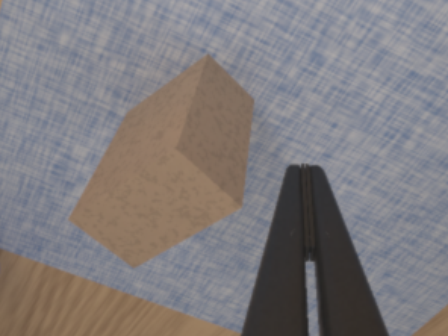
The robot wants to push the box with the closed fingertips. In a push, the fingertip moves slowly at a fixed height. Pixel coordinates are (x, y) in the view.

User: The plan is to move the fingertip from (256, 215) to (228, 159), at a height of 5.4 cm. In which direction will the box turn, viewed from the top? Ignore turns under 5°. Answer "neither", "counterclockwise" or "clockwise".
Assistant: counterclockwise

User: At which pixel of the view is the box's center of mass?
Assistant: (174, 151)
